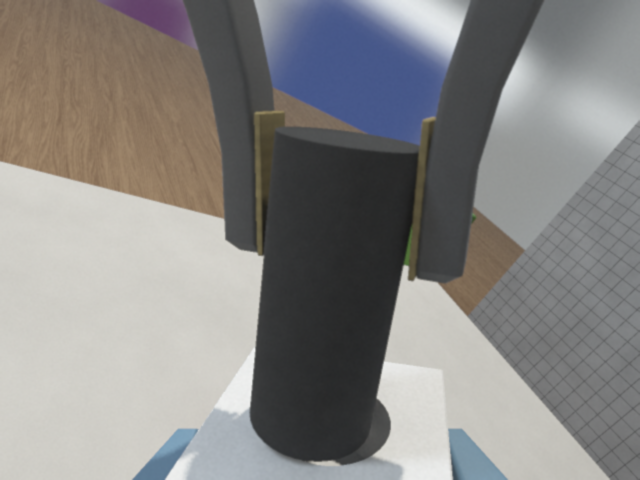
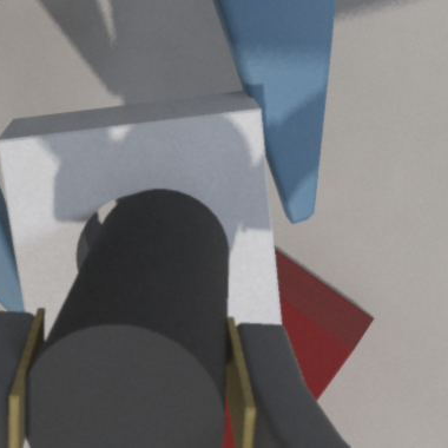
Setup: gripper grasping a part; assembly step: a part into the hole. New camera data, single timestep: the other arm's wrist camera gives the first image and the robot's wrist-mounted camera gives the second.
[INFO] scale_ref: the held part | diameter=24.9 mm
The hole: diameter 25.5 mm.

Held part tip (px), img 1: (310,413)
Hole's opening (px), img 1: (328,417)
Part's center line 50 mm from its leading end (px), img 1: (345,172)
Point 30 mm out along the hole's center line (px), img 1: (334,283)
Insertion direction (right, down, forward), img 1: [-0.03, 0.95, 0.30]
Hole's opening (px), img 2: (143,258)
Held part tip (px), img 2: (162,252)
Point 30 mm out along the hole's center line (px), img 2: (141,330)
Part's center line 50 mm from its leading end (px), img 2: (127,395)
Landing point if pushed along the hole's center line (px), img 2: (161,250)
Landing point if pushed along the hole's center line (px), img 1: (310,418)
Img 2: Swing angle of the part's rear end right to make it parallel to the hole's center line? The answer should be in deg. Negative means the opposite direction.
+6
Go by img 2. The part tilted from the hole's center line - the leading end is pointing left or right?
Right
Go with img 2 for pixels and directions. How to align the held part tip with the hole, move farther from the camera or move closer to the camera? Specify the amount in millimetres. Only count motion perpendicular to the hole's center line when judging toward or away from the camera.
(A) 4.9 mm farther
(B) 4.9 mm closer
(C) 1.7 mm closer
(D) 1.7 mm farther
D
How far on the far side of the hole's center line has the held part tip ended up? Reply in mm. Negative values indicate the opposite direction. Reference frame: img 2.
-1.7
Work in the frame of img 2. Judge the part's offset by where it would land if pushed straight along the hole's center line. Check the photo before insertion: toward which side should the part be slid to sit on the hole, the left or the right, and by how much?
The left, 3.5 mm
